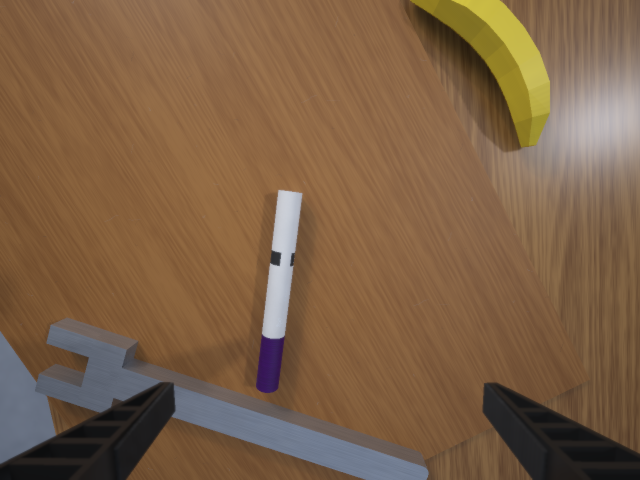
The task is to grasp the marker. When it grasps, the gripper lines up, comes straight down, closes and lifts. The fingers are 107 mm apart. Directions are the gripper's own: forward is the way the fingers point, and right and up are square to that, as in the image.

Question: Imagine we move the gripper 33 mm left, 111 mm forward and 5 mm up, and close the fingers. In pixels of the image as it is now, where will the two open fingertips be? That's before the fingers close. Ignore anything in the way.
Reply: (202, 291) and (355, 290)

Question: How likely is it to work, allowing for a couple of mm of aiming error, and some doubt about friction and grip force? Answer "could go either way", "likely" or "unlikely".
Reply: likely

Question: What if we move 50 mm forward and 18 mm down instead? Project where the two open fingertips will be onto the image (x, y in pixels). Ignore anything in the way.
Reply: (223, 369) and (432, 369)

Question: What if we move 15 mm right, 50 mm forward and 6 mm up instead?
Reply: (251, 324) and (465, 324)

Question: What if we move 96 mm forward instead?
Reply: (245, 305) and (409, 305)

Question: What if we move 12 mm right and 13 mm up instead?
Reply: (206, 362) and (519, 362)

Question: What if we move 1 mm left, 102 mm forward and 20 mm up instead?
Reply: (244, 274) and (405, 273)

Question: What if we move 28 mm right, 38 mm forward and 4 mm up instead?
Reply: (273, 339) and (504, 339)

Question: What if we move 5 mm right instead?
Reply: (188, 396) and (497, 397)

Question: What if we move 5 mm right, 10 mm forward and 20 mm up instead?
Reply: (196, 330) and (486, 330)
